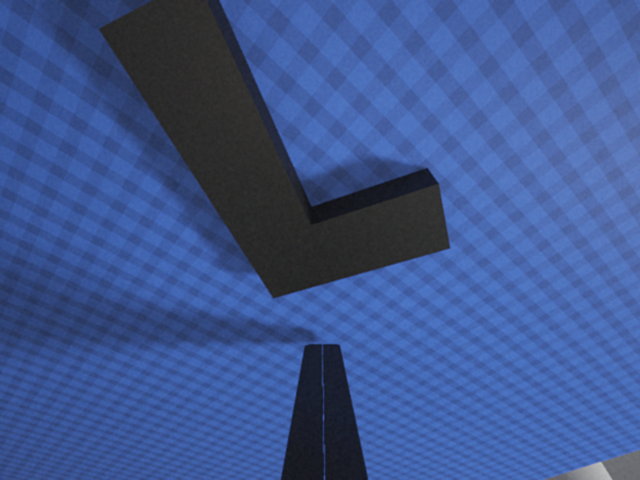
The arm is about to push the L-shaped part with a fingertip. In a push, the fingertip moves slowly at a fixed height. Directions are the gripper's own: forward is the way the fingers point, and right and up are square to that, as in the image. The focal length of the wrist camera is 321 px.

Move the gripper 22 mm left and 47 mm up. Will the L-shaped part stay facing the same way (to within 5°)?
No

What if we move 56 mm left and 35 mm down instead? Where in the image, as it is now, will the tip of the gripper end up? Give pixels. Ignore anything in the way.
[197, 399]

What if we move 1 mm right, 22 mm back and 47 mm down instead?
[327, 465]
